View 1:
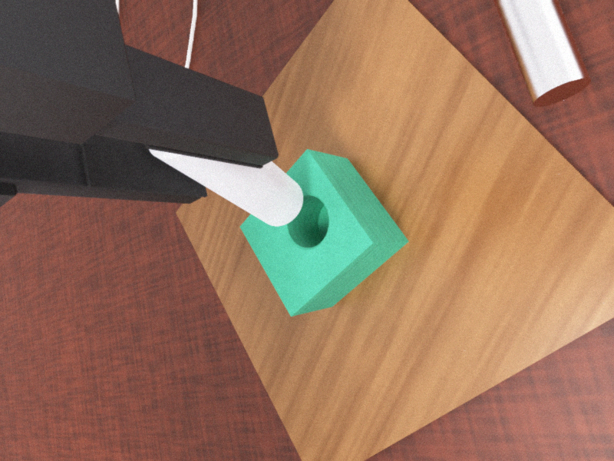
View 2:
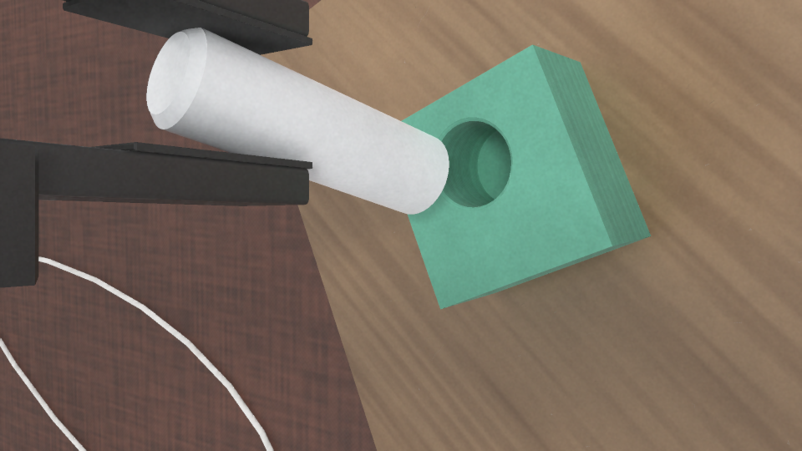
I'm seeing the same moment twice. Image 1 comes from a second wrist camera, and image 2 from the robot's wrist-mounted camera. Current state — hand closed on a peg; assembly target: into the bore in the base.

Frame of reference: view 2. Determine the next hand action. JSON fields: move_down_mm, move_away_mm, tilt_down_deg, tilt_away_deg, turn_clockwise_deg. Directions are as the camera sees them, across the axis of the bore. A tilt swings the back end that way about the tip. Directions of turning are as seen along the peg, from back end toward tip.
{"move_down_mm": -3.1, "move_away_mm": -7.7, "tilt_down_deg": 16, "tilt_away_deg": -13, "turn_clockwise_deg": 0}

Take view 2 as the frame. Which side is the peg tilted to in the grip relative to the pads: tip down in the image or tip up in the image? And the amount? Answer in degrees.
Down, 13°

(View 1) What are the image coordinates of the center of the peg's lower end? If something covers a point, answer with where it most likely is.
(282, 203)

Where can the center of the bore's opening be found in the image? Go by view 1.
(306, 221)

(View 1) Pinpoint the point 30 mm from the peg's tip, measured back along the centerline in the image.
(240, 173)

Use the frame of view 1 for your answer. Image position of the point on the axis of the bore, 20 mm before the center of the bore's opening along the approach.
(270, 220)

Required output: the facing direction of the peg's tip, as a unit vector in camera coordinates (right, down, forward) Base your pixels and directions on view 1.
[0.40, 0.27, 0.87]

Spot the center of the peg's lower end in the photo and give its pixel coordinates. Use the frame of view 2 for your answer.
(424, 177)

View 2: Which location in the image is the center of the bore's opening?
(470, 164)

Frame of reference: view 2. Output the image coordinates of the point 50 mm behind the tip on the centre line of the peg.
(237, 101)

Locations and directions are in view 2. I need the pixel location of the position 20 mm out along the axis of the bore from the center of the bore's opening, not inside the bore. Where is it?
(423, 163)

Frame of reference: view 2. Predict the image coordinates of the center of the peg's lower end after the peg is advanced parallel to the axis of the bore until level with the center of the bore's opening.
(442, 177)

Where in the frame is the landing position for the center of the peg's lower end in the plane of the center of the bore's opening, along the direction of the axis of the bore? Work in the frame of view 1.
(295, 204)
